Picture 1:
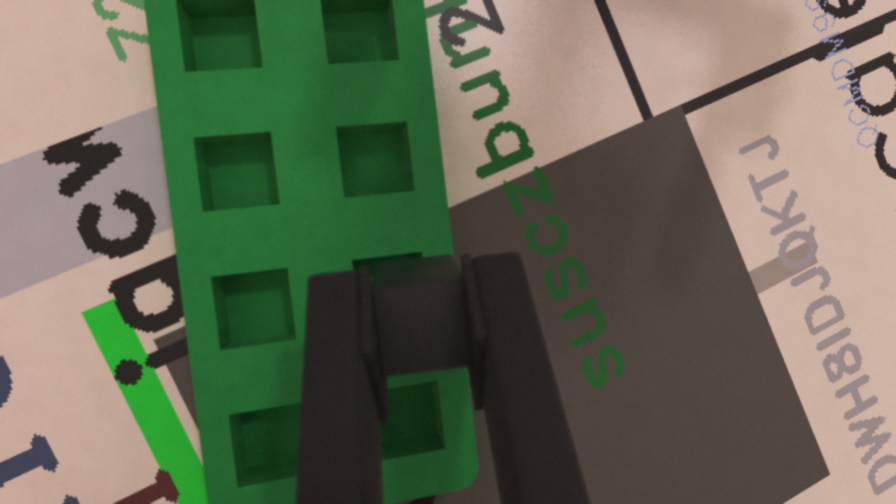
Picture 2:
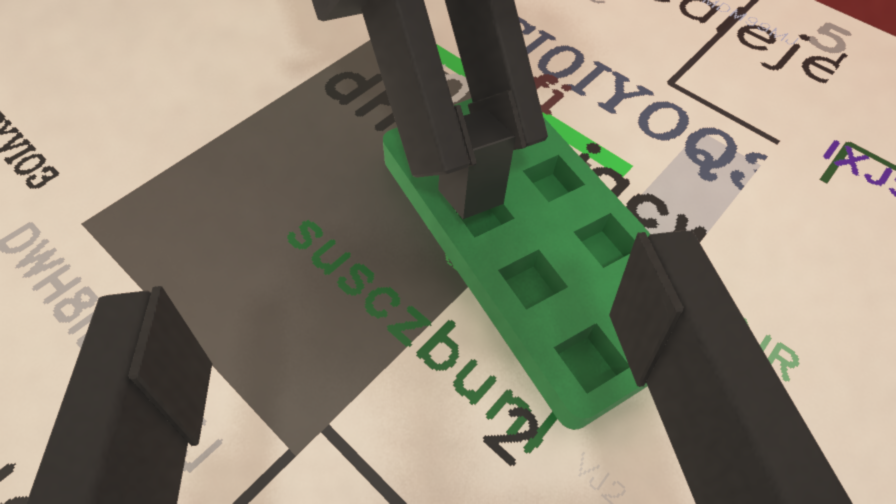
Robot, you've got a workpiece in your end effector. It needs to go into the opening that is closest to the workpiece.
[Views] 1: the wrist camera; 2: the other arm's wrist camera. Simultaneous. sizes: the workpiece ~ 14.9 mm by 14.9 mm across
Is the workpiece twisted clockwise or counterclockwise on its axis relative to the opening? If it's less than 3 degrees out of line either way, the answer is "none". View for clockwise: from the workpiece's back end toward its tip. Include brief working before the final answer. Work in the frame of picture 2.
Across its tip, its midline runs from (450, 205) to (490, 190)
Matched to the opening, that would run from (450, 205) to (490, 190)
So it's rolled about 0°
So: none

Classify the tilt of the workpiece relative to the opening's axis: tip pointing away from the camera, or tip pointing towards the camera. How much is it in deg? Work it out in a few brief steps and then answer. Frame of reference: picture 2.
If it were straight, the workpiece would be seen about 38° from end-on
It's seen about 48° from end-on
Its back end leans 48 - 38 = 10° away from the camera, so its tip points towards the camera
So: 10 degrees towards

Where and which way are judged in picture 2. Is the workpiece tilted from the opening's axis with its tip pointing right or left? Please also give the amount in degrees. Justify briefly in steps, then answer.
Tip at (470, 197)
20 mm back along its center line: (476, 145)
If it were straight, that would be at (475, 154)
The difference has a component of 0.2 px right
At about 3.51 px/mm, that's 0.2 / 3.51 = 0.1 mm
Its back end leans asin(0.1 / 20) = 0° that way
So: 0 degrees

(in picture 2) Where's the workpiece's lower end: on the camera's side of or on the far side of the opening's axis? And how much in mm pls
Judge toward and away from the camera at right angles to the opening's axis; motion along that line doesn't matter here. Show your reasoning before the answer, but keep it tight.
Tip at (470, 197), opening at (482, 210)
Gap along the axis ≈ 9.6 mm
Pushed straight in, it lands at (468, 215)
Its miss has a component of 6.2 px towards the camera
Scale that way ≈ 2.46 px/mm
Offset = 6.2 / 2.46 = 2.5 mm
So: 2.5 mm to the camera's side
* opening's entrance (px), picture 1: (391, 290)
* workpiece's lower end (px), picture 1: (418, 293)
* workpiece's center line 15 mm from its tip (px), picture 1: (420, 311)
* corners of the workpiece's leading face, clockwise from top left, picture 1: (378, 261), (450, 253), (458, 323), (386, 332)
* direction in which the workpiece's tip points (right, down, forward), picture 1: [-0.09, -0.15, 0.98]
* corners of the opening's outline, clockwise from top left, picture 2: (449, 203), (489, 185), (514, 218), (474, 237)
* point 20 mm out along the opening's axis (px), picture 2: (487, 171)
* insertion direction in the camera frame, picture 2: [-0.03, 0.53, 0.85]
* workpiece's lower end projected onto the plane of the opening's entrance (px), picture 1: (413, 290)
